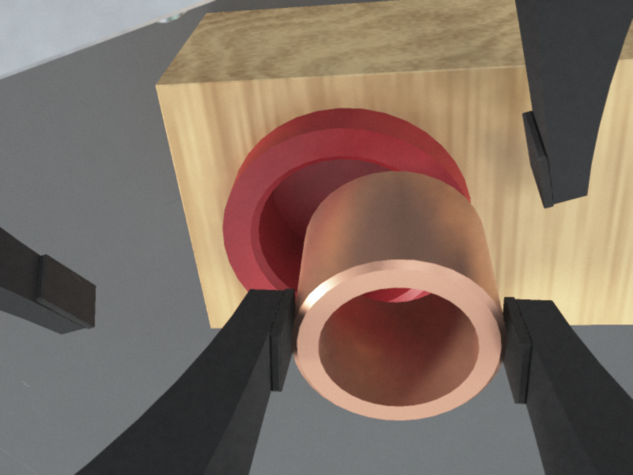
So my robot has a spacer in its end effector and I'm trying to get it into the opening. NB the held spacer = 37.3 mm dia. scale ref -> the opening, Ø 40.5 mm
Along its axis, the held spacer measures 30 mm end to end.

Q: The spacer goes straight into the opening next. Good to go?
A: No. Move the spacer 10.3 mm to the left and 6.2 mm away from the viewer. Then push it straight in.
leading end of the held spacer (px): [394, 250]
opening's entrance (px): [346, 242]
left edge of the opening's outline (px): [257, 237]
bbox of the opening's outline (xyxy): [257, 163, 437, 311]
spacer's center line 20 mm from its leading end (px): [396, 312]
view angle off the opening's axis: 35 deg
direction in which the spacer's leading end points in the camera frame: [0.07, -0.56, 0.82]
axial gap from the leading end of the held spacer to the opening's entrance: 10.6 mm
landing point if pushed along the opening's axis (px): [394, 222]
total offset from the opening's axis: 12.0 mm
